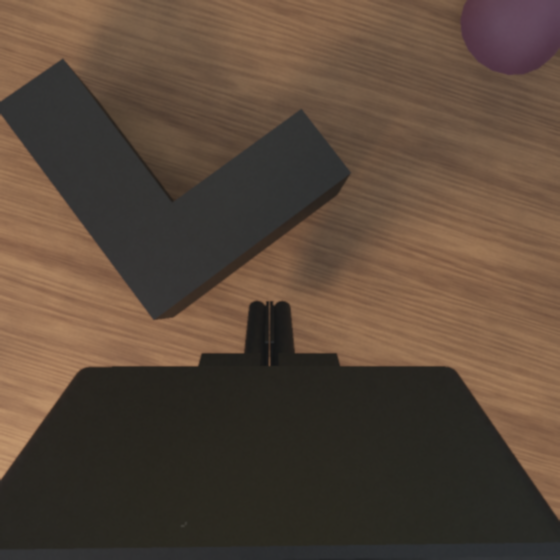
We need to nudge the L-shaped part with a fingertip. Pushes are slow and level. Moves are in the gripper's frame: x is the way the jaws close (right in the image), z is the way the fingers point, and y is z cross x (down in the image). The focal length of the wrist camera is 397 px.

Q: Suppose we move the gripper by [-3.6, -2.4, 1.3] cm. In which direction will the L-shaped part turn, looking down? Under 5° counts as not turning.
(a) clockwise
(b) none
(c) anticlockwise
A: a

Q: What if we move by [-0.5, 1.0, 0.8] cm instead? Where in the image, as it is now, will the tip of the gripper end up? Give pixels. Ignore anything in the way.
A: [258, 333]
